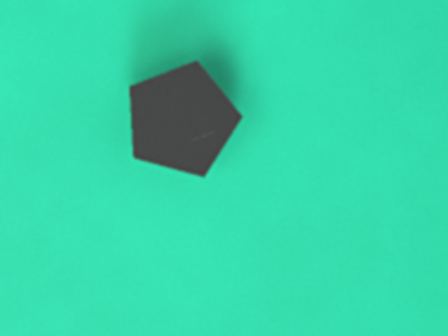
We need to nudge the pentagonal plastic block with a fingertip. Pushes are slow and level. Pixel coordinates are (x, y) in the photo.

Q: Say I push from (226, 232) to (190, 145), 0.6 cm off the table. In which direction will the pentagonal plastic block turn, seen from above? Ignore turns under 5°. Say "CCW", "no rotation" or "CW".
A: no rotation
